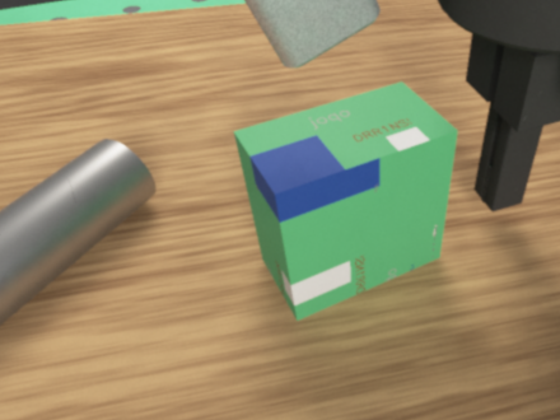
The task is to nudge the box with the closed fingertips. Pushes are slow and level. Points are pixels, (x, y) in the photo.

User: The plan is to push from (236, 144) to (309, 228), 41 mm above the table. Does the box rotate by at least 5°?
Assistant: Yes
